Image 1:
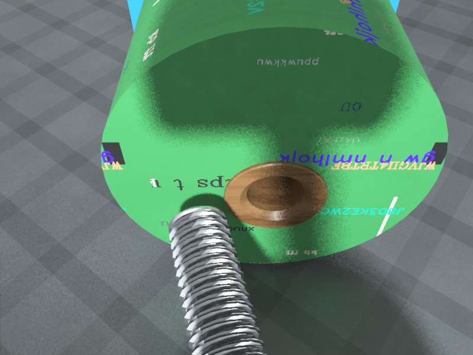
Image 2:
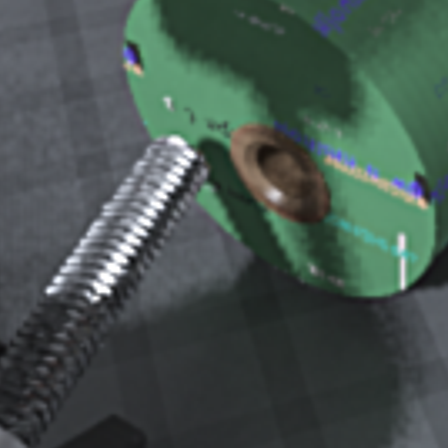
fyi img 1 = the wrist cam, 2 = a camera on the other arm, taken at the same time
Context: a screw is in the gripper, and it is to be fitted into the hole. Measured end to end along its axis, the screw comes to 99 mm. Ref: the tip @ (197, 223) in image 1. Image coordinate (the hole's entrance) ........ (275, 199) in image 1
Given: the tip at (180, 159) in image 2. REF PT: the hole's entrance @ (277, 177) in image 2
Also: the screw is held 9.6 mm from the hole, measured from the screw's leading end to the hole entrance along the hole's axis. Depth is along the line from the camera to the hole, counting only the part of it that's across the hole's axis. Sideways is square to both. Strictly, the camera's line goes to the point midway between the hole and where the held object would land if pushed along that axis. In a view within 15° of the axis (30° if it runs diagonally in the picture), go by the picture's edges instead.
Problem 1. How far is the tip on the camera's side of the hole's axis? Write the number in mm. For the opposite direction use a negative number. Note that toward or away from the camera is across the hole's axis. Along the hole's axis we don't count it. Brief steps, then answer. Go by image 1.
Image 1: tip at (197, 223), hole at (275, 199)
Image 2: tip at (180, 159), hole at (277, 177)
Let g be the gap along the axis, d the offset away from image 1's camera, and s the offset to the right in image 1
s ≈ -21.6 mm
In image 1 it looks 4.7 mm out along the axis: 0.79 g + 0.61 d + 0.07 s = 4.7
In image 2 it looks -19.0 mm across the axis (down is positive): 0.57 d + 0.82 s = -19.0
Solving: g = 9.6 mm, d = -2.3 mm
Answer: 2.3
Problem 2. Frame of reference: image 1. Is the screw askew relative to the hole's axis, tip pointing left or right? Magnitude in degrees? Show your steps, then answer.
Tip at (197, 223)
30 mm back along its center line: (223, 331)
If it were straight, that would be at (188, 336)
The difference has a component of 34.7 px right
At about 4.58 px/mm, that's 34.7 / 4.58 = 7.6 mm
Its back end leans asin(7.6 / 30) = 15° that way, so its tip points left
Answer: left, 15 degrees
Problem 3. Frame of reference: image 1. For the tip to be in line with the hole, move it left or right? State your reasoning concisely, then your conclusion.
Tip at (197, 223), hole at (275, 199)
Gap along the axis ≈ 9.6 mm
Pushed straight in, it lands at (199, 194)
Its miss has a component of 76.5 px left
Scale that way ≈ 3.55 px/mm
Offset = 76.5 / 3.55 = 21.5 mm
Answer: right
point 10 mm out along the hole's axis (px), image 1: (277, 229)
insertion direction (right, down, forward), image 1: [0.00, -0.75, 0.66]
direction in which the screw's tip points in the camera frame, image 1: [-0.25, -0.72, 0.64]
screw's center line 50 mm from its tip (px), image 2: (73, 318)
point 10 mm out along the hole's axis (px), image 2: (251, 202)
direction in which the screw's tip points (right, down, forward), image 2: [0.32, -0.70, 0.64]
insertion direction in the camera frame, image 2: [0.55, -0.62, 0.56]
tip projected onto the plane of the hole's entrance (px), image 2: (206, 136)
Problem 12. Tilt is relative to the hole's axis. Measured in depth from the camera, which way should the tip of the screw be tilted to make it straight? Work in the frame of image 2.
Toward the camera
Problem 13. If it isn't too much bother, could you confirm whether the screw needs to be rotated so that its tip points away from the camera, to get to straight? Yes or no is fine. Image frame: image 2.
No
